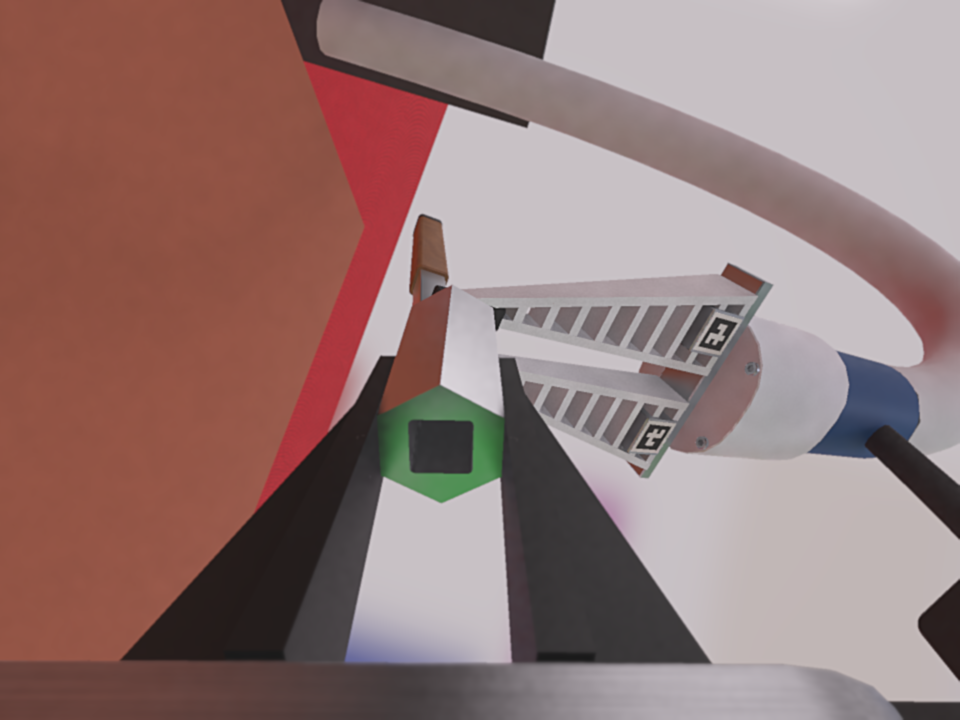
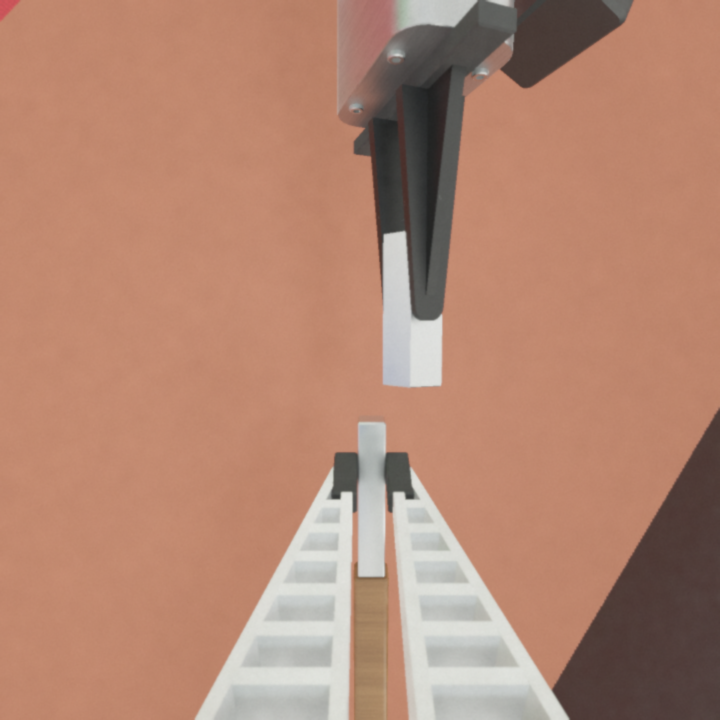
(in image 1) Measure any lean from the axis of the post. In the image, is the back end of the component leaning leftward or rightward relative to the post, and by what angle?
Leftward, 4.6°

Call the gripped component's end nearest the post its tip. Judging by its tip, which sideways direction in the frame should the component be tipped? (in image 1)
Left

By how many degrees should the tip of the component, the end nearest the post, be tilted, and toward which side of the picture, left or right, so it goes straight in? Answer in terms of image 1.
4.6° to the left

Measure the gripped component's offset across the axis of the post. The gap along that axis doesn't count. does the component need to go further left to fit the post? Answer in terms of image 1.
yes

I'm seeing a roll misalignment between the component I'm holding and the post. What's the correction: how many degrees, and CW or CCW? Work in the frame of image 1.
19.5° CW

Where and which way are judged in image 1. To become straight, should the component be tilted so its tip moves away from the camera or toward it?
It should be tilted so its tip moves toward the camera.

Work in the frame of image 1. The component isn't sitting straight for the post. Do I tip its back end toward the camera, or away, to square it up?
Away

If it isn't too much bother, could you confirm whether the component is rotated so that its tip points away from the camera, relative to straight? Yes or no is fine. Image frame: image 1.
Yes

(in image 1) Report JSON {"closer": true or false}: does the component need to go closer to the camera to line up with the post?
{"closer": false}

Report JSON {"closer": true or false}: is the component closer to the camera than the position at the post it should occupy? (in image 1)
{"closer": true}
